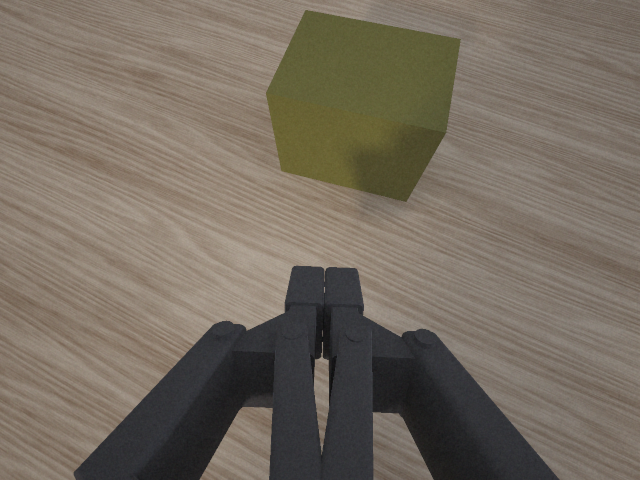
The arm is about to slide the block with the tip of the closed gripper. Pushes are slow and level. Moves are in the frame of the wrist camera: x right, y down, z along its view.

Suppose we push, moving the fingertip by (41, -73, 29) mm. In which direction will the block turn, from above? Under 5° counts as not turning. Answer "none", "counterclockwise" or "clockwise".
counterclockwise

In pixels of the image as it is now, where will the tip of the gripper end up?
(417, 113)

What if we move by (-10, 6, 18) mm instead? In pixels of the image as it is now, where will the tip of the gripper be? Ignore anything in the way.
(297, 301)

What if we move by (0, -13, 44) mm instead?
(322, 250)

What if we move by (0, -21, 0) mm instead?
(323, 231)
